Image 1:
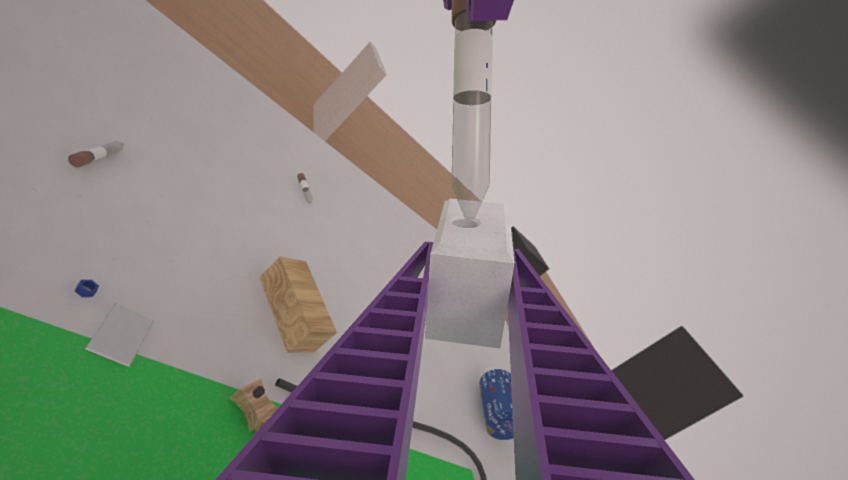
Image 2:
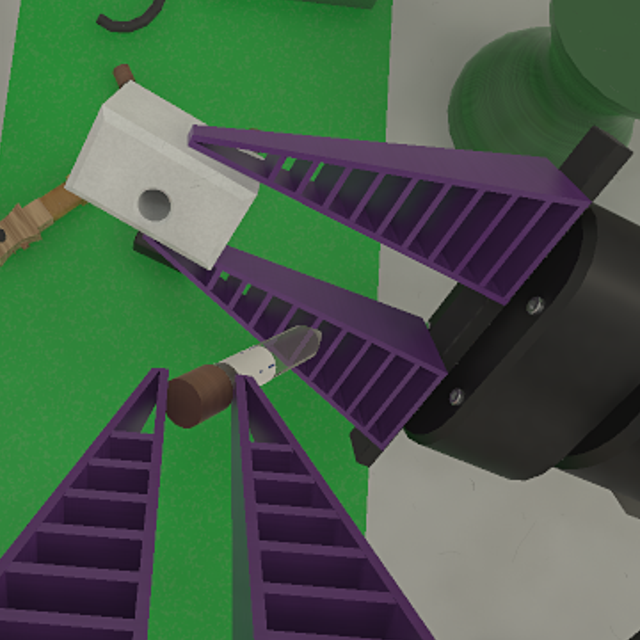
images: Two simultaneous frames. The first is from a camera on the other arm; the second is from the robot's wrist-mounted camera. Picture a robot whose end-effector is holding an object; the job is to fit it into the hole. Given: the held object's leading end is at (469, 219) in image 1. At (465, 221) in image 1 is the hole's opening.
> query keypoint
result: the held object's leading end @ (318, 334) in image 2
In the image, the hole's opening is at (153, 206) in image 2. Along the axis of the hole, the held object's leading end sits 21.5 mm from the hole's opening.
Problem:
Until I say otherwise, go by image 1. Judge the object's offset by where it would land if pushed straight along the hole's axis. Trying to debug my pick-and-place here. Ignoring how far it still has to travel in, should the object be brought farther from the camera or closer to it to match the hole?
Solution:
Farther
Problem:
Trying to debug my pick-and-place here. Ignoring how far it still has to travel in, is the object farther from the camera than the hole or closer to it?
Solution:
Closer
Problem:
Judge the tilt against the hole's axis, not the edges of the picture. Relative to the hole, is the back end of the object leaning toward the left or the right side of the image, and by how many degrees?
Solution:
Toward the left side, 5 degrees
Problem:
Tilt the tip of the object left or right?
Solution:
Left
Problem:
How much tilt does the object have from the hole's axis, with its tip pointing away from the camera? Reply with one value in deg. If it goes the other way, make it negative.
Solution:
-29
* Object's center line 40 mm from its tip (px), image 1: (473, 35)
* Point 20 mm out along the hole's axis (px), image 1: (471, 163)
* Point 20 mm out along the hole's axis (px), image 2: (136, 235)
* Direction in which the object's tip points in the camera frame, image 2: [0.62, -0.26, 0.74]
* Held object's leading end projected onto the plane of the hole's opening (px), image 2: (319, 295)
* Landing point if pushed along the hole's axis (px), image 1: (460, 303)
